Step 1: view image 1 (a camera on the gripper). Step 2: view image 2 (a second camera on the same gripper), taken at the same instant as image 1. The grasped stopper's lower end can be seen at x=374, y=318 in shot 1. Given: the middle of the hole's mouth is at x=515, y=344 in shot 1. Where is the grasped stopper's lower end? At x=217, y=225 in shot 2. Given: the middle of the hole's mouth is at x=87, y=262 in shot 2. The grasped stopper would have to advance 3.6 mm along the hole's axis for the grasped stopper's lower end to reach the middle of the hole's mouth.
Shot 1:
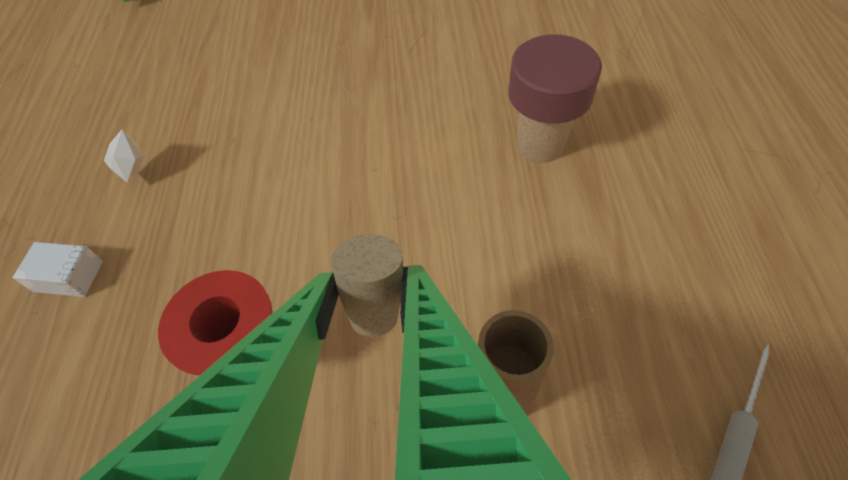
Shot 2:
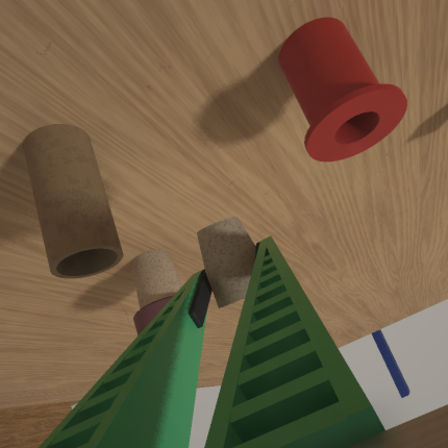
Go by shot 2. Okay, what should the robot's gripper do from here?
Swing the grasped stopper's tail end 4 degrees left and 16 degrees to the near side, pivoting on its leading end. Shift the grasped stopper 37 mm left and 7 mm to the far side. Then push it straight in.
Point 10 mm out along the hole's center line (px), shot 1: x=519, y=329
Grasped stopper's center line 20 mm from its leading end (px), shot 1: x=367, y=263
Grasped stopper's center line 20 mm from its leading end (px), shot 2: x=243, y=288
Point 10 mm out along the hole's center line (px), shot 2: x=96, y=294
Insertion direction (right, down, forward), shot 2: [-0.37, -0.86, 0.36]
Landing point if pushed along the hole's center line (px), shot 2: x=213, y=214
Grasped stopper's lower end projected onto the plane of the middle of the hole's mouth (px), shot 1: x=375, y=323
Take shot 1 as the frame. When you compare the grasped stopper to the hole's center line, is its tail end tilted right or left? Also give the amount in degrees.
Right, 2 degrees
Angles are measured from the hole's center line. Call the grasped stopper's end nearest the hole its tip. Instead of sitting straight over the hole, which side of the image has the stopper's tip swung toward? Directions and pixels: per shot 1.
Left
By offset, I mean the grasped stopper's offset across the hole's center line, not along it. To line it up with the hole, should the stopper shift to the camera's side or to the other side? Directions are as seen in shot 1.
the camera's side
